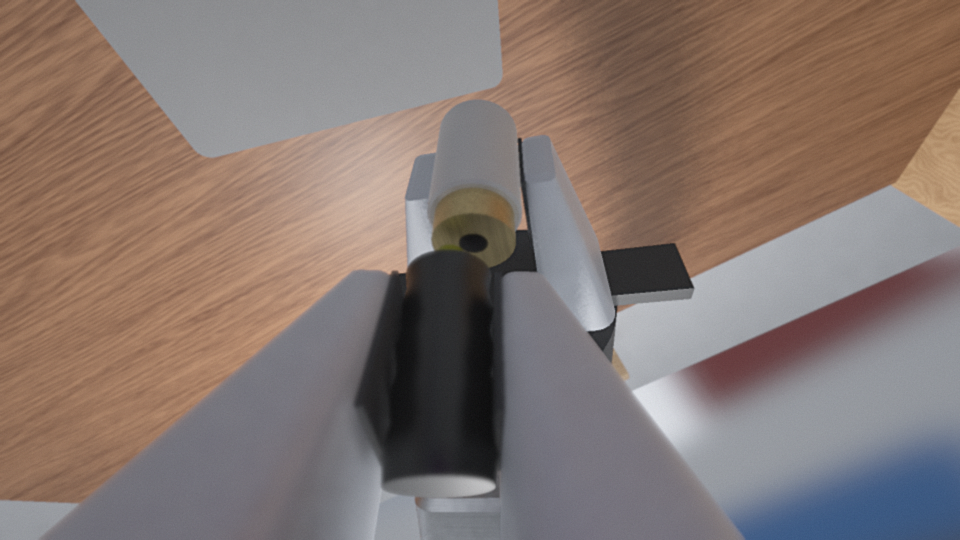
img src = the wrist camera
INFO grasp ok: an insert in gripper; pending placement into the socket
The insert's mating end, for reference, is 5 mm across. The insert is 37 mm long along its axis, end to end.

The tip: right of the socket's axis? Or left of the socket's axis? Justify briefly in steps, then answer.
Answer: Tip at (450, 253), socket at (473, 243)
Gap along the axis ≈ 2.5 mm
Pushed straight in, it lands at (451, 242)
Its miss has a component of 22.4 px left
Scale that way ≈ 5.47 px/mm
Offset = 22.4 / 5.47 = 4.1 mm
Answer: left
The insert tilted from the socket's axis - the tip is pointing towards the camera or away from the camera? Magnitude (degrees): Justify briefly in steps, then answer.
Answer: If it were straight, the insert would be seen about 51° from end-on
It's seen about 49° from end-on
Its rear end leans 51 - 49 = 2° towards the camera, so its tip points away from the camera
Answer: 2 deg away
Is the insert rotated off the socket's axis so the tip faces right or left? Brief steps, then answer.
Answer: Tip at (450, 253)
30 mm back along its center line: (441, 428)
If it were straight, that would be at (433, 430)
The difference has a component of 8.1 px right
At about 7.75 px/mm, that's 8.1 / 7.75 = 1.0 mm
Its rear end leans asin(1.0 / 30) = 2° that way, so its tip points left
Answer: left
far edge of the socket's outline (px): (472, 252)
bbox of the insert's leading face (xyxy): [436, 243, 464, 262]
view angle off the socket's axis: 49 deg
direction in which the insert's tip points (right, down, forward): [-0.02, -0.77, 0.64]
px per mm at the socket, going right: 5.5
